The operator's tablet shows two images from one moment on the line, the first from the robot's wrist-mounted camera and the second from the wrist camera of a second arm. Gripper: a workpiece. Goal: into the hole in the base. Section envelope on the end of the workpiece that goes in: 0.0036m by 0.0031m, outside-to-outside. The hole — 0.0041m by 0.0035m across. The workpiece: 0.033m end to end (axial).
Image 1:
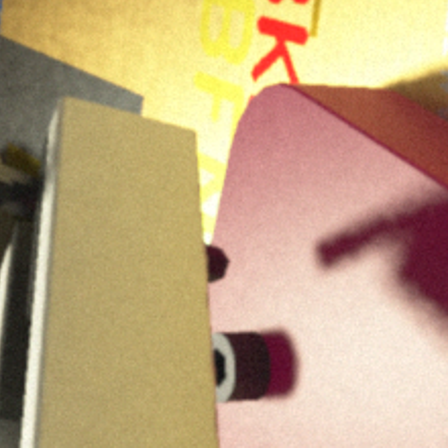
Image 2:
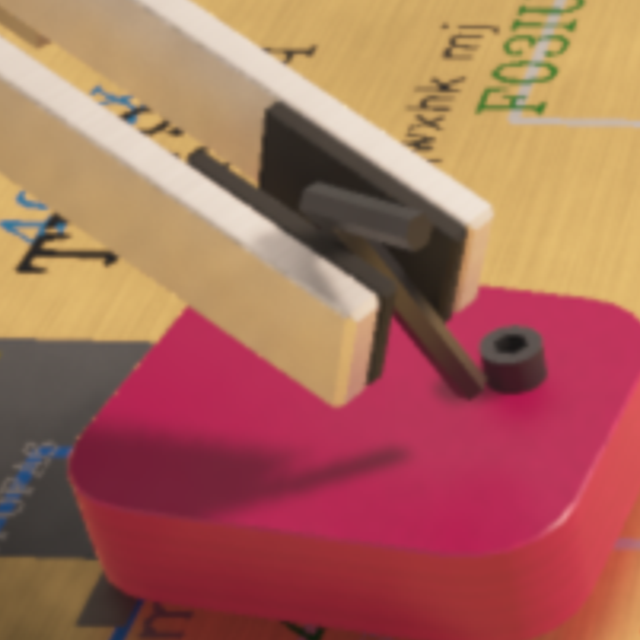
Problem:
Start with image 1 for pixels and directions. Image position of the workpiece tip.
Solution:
(218, 266)
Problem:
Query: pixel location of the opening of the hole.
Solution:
(217, 367)
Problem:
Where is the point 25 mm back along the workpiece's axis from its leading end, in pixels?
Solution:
(38, 200)
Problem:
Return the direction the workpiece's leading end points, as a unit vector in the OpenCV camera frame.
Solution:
[0.67, 0.41, 0.62]
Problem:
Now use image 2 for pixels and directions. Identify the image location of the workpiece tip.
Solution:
(471, 387)
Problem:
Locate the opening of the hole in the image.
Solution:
(510, 344)
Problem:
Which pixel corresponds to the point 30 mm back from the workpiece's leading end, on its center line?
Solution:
(333, 212)
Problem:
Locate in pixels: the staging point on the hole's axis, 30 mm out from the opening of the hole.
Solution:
(469, 101)
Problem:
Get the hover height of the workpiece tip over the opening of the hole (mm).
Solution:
2.3 mm
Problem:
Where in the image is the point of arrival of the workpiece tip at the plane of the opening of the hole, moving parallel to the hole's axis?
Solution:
(474, 405)
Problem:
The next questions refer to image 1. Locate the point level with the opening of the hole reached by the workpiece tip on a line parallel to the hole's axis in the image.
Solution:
(237, 266)
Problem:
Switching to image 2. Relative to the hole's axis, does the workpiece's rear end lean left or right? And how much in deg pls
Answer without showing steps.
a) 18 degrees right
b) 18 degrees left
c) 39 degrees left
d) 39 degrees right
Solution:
b
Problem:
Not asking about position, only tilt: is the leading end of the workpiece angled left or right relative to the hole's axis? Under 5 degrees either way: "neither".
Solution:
Right
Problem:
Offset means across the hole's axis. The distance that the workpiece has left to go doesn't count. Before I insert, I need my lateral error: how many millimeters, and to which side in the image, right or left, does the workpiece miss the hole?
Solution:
4.8 mm, left
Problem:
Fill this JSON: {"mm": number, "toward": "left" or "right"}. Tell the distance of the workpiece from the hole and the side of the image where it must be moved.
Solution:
{"mm": 4.8, "toward": "right"}
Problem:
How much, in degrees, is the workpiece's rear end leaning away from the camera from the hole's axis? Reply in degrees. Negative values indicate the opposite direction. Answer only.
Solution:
-14
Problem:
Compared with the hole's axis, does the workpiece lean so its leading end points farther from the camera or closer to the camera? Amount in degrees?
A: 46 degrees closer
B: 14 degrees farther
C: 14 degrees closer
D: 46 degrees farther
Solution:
B
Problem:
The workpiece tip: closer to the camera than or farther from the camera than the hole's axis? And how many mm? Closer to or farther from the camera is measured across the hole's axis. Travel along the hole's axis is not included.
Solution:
Closer, 9.9 mm
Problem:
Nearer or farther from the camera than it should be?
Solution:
nearer
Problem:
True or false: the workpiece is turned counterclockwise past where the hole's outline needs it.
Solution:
False
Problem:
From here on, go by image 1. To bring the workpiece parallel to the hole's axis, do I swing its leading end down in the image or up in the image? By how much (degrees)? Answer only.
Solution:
Up, 13 degrees
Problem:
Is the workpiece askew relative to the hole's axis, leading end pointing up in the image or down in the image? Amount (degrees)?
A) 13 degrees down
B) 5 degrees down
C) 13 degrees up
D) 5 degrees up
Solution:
A
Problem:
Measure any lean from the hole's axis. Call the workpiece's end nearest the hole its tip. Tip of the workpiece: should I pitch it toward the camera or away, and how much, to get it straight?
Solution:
Toward, 19°
